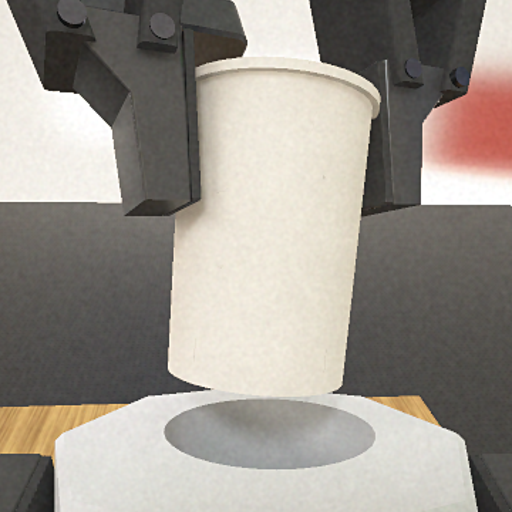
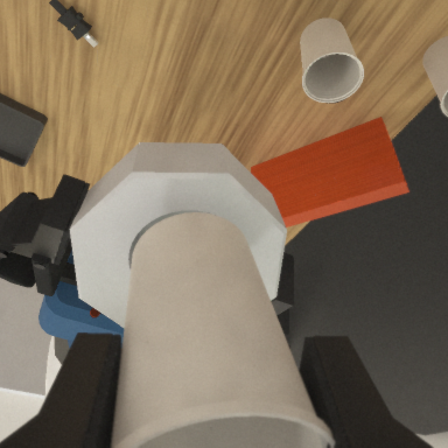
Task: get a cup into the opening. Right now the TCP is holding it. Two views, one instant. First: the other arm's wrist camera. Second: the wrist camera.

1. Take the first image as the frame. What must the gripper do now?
Tilt the cup's tail end 5° left, pivoting on its tip. Move the cup 3.0 mm right and 7.5 mm towards the camera. Then slide it straight in.
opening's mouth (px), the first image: (268, 426)
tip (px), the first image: (254, 371)
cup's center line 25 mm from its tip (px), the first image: (263, 261)
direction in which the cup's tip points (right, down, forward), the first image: [-0.08, 1.00, -0.02]
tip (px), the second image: (191, 261)
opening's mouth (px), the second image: (189, 261)
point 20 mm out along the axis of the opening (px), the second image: (190, 302)
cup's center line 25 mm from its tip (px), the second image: (200, 324)
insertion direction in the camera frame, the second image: [-0.04, -0.44, 0.90]
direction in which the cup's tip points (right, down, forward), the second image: [-0.11, -0.48, 0.87]
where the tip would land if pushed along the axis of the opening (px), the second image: (190, 243)
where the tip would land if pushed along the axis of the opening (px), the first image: (254, 415)
